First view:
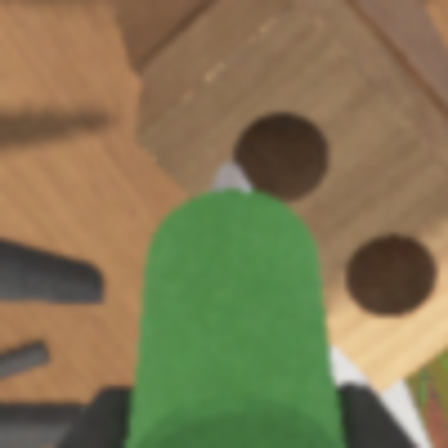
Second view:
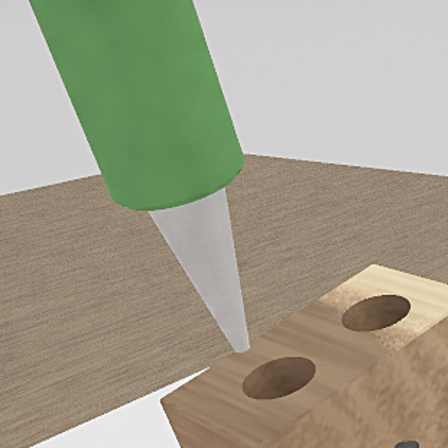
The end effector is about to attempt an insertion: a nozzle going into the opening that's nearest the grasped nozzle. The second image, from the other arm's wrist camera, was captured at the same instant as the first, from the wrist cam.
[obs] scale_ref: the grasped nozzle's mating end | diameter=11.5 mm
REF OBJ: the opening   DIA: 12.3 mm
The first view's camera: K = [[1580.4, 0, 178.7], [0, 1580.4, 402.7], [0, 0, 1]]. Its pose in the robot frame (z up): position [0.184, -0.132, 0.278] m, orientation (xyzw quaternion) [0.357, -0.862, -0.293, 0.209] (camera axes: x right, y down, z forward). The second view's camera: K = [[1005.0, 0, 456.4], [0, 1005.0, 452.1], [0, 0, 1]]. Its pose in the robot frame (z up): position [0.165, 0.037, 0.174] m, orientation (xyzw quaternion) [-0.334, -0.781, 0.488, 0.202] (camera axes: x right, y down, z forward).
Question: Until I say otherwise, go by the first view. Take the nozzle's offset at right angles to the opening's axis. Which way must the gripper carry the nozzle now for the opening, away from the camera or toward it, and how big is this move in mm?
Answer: Away from the camera, 2.7 mm.

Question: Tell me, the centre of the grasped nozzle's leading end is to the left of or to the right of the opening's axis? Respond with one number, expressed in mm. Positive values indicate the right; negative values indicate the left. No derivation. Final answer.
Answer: -6.3

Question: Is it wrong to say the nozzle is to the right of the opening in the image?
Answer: Yes
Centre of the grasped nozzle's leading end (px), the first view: [229, 171]
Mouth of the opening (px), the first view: [281, 158]
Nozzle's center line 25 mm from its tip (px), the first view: [231, 261]
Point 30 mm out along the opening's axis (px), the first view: [290, 260]
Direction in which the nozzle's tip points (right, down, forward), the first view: [0.02, -0.50, 0.86]
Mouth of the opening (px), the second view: [278, 377]
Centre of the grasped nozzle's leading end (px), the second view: [242, 348]
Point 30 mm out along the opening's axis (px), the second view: [217, 204]
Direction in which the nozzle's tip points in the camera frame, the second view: [0.19, 0.78, 0.59]
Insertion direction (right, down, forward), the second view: [0.19, 0.78, 0.59]
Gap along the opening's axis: 10.0 mm
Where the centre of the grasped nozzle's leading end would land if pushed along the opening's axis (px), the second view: [262, 402]
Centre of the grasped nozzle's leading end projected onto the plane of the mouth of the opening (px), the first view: [229, 141]

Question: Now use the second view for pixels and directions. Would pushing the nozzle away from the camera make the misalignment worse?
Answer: No

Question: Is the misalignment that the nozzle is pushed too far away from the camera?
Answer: No
